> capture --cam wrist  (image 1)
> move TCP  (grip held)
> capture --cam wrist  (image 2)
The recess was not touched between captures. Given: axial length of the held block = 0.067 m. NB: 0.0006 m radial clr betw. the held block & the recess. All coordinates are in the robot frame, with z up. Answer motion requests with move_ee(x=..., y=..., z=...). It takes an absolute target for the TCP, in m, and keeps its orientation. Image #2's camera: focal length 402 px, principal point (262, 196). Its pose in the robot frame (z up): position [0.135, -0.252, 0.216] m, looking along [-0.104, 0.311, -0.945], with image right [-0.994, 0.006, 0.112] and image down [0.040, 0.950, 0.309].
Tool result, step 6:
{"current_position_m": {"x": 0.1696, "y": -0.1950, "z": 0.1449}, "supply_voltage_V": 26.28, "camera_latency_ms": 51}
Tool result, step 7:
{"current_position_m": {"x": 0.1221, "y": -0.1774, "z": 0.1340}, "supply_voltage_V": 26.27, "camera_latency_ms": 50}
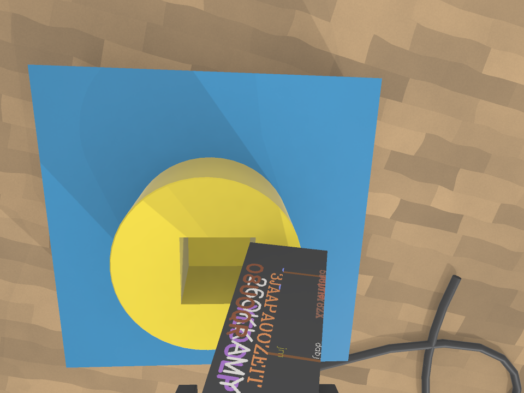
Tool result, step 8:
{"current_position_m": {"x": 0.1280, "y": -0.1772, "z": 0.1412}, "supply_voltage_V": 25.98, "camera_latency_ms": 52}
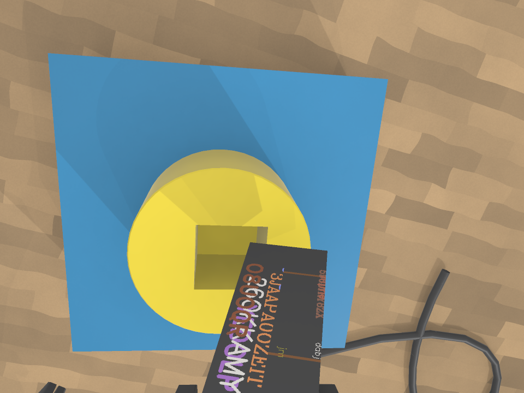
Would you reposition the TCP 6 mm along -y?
move_ee(x=0.1280, y=-0.1832, z=0.1412)
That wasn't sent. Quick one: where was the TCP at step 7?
{"x": 0.1221, "y": -0.1774, "z": 0.1340}
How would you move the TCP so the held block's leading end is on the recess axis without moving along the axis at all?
move_ee(x=0.1461, y=-0.1762, z=0.1412)
